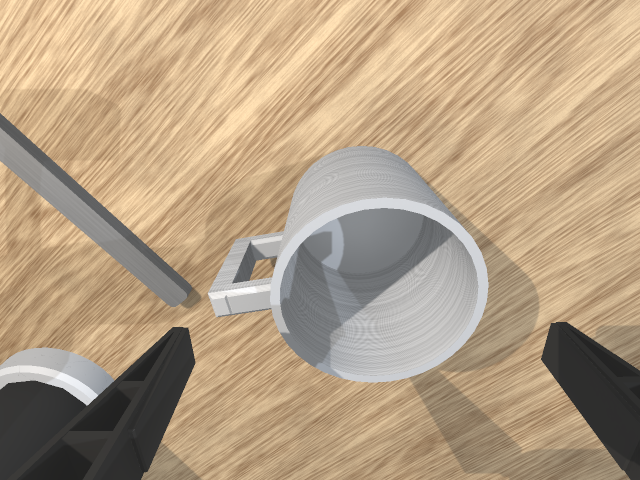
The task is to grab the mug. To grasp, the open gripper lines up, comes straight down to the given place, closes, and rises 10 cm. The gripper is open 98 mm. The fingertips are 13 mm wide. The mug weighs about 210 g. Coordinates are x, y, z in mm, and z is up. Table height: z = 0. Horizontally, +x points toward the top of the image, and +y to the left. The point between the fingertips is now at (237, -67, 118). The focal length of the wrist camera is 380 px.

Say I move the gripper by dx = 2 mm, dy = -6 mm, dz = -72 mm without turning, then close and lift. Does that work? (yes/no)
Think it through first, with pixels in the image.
Open fingertips: (256, 234) and (475, 230)
Their height above the table: 47 mm
Way in: clear.
The fingers overlap it by 40 mm from their tips.
Width at the pads: 76 mm
Once gripped, the pads press on it head-on.
Weight: about 210 g
Center of mass: (352, 244), 12 mm horizontally from the middle of where it's gripped
The pads can hold that.
Answer: yes

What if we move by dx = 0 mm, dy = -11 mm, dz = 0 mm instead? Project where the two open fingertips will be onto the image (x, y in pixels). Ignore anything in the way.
(231, 345) and (584, 341)

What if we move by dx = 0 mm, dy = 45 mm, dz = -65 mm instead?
(137, 245) and (362, 241)
